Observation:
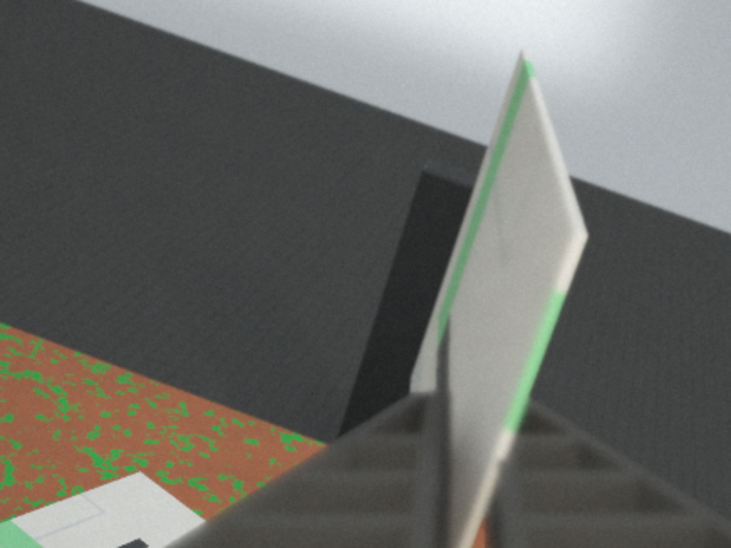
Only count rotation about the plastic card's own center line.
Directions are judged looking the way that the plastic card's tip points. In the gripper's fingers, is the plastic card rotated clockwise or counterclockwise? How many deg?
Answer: clockwise, 18°
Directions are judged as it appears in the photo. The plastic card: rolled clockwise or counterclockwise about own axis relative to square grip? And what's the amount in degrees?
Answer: clockwise, 18°
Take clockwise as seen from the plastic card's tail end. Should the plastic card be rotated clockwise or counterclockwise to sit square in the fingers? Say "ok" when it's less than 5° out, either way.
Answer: counterclockwise
